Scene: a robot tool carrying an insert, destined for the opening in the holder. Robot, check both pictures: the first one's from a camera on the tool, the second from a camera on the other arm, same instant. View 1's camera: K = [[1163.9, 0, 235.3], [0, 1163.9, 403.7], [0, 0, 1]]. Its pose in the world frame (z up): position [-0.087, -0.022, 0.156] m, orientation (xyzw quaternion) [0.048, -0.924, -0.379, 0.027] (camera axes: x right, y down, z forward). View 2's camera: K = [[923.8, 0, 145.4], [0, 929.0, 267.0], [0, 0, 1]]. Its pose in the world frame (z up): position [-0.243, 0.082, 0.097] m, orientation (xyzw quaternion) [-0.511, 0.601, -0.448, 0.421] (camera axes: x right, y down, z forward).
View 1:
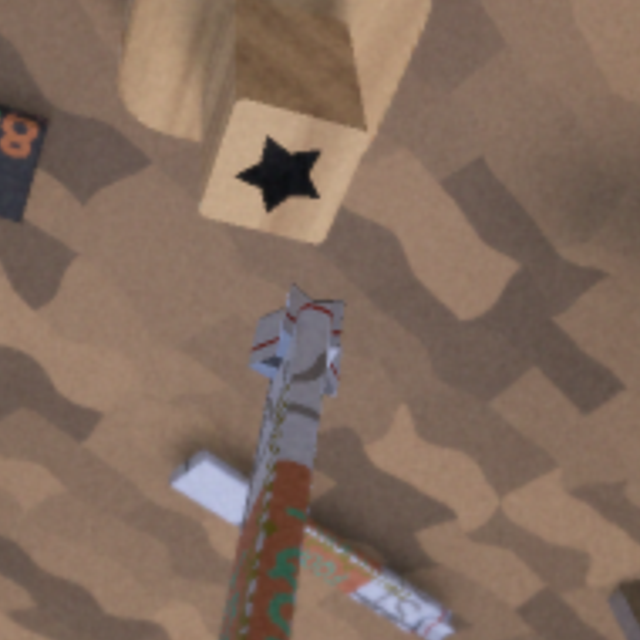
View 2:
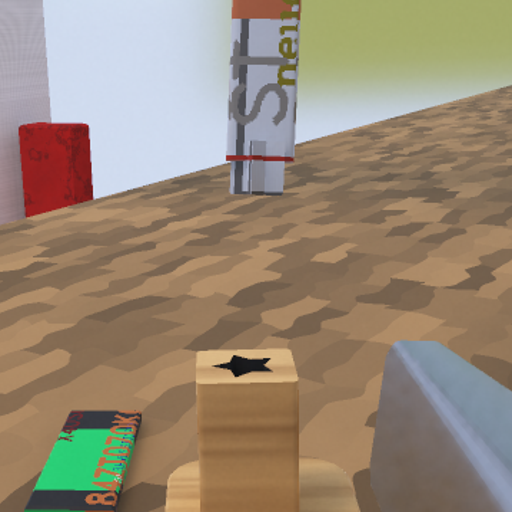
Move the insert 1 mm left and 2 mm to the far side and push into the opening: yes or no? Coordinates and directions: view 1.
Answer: No. Swing the insert's rear end 8 deg right and 8 deg to the far side, pivoting on its tip. Then make that move, and guide it straight in.
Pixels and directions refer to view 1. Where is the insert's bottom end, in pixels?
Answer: (305, 319)
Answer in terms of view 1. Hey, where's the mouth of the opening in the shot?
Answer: (282, 175)
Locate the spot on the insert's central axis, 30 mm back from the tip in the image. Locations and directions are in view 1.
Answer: (269, 539)
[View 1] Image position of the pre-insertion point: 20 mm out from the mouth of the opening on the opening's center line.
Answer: (290, 285)
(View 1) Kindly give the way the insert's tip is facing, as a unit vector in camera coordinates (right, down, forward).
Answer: [0.14, -0.61, 0.78]
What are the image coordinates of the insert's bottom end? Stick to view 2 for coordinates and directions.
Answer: (258, 195)
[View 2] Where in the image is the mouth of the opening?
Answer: (245, 365)
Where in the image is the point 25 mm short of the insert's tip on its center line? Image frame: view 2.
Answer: (265, 32)
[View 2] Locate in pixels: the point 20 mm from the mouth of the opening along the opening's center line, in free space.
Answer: (242, 246)
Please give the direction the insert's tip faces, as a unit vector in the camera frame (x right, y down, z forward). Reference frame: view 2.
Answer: [-0.03, 1.00, 0.07]
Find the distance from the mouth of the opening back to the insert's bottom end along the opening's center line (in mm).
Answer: 28 mm
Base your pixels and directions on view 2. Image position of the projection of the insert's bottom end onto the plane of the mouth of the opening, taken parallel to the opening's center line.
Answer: (261, 365)
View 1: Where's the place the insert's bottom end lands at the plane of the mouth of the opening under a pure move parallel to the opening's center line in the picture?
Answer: (291, 156)
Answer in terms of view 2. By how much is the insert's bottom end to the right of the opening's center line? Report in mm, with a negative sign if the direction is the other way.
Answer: 3
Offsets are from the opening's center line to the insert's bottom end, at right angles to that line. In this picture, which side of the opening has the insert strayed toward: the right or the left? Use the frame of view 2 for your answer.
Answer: It has strayed toward the right.
